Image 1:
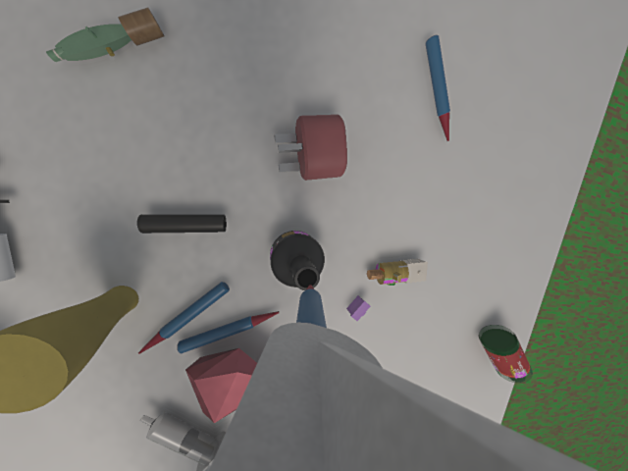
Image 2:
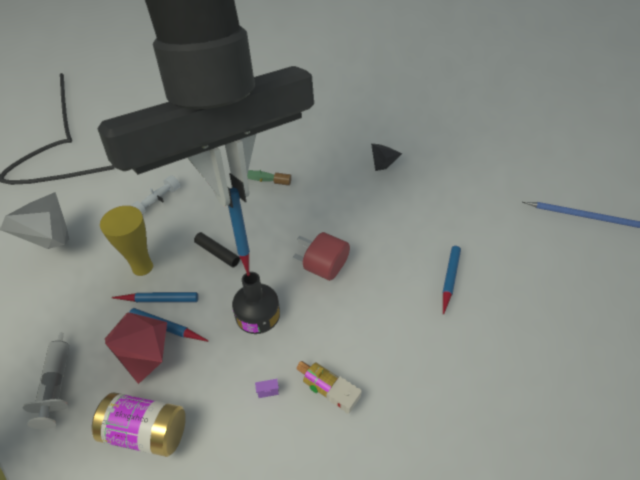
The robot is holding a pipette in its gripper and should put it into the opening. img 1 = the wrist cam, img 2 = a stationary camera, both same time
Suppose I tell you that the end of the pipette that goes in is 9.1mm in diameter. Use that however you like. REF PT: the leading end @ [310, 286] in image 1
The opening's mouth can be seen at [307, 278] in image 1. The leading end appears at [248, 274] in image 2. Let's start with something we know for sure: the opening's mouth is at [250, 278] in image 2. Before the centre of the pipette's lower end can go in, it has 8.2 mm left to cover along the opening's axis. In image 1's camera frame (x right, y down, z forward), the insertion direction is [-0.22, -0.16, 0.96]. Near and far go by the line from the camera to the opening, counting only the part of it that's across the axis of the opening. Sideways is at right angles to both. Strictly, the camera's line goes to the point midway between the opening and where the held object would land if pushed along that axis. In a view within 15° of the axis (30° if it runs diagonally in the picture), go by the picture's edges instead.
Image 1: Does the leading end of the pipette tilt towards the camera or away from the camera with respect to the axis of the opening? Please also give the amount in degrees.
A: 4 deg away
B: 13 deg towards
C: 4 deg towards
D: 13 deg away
D

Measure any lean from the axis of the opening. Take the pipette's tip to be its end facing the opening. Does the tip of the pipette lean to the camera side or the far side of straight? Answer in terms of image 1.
It leans to the far side, by 13°.

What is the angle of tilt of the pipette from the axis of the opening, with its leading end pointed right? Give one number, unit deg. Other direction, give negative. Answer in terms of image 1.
+6
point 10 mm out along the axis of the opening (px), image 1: [310, 284]
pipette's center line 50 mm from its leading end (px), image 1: [310, 321]
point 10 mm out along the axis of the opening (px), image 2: [249, 272]
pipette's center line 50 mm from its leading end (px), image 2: [239, 228]
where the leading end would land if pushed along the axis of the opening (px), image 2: [249, 280]
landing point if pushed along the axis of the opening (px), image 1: [307, 281]
